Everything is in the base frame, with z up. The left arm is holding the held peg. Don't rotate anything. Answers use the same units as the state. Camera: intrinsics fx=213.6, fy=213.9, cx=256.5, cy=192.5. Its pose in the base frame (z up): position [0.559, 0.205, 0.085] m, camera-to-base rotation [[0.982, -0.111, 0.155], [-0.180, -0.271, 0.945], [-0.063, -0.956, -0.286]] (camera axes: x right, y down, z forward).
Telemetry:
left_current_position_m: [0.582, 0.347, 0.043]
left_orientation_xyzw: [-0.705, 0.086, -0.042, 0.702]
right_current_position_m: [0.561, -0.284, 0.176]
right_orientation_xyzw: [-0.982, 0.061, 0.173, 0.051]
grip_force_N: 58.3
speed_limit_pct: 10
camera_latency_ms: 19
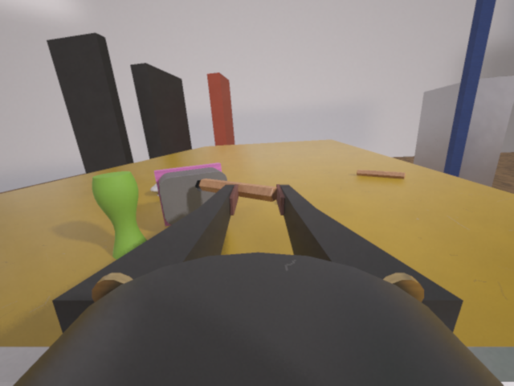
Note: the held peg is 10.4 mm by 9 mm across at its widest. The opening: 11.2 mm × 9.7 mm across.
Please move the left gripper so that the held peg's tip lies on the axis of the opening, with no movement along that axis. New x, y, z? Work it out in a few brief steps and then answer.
Now at [0.582, 0.347, 0.043]
Move by [0.000, 0.000, -0.003]
x: 0.582 + 0.000 = 0.582
y: 0.347 + 0.000 = 0.347
z: 0.043 - 0.003 = 0.040
=> [0.582, 0.347, 0.040]
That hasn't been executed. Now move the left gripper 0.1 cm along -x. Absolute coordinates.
[0.581, 0.347, 0.043]
